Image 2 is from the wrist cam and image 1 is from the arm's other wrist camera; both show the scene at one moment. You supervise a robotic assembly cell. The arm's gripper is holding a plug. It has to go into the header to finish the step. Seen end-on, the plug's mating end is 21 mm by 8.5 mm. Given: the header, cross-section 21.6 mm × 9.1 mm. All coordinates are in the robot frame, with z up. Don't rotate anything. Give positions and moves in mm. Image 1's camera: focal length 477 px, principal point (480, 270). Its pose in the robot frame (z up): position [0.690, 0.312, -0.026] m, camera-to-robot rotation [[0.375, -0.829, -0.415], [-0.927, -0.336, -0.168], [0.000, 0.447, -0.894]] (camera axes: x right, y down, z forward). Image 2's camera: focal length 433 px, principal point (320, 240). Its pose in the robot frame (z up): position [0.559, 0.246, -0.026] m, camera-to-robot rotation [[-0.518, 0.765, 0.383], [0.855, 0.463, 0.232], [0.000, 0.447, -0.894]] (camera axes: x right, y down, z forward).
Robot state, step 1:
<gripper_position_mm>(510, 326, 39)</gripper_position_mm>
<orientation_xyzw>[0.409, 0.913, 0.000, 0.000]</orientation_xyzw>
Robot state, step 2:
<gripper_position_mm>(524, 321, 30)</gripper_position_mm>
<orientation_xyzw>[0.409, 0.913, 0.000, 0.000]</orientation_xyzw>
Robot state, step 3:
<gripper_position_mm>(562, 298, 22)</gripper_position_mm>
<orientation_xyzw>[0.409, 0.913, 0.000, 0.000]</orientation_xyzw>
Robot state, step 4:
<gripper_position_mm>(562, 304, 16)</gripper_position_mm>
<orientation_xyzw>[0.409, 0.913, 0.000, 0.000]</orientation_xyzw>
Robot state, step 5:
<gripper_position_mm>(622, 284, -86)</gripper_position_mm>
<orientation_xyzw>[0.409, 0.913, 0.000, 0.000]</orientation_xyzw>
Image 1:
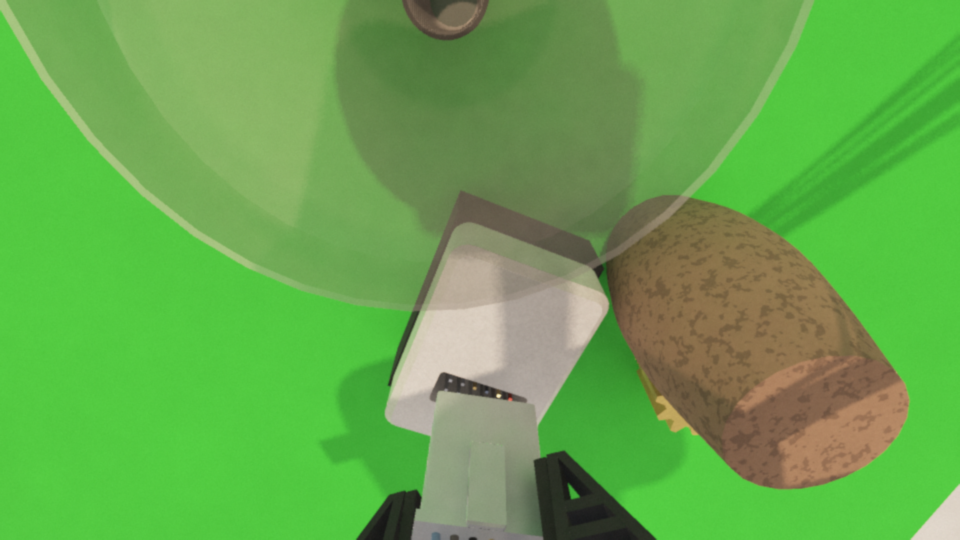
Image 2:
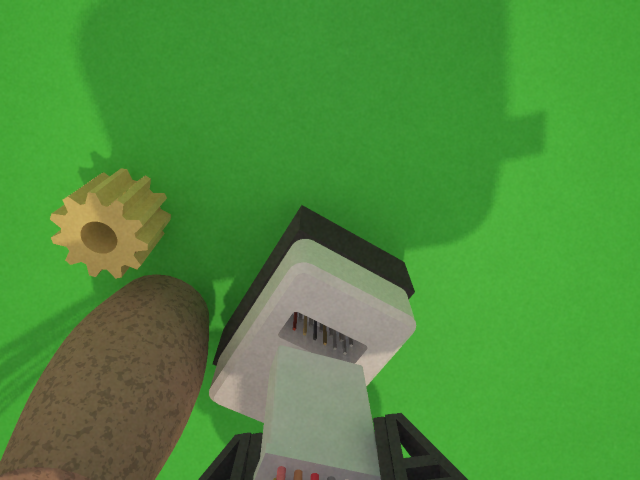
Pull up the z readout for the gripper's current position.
-86

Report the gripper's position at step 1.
(510, 326, 39)

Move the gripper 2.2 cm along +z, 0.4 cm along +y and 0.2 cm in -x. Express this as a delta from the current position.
(-2, 4, 22)

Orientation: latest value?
[0.409, 0.913, 0.000, 0.000]
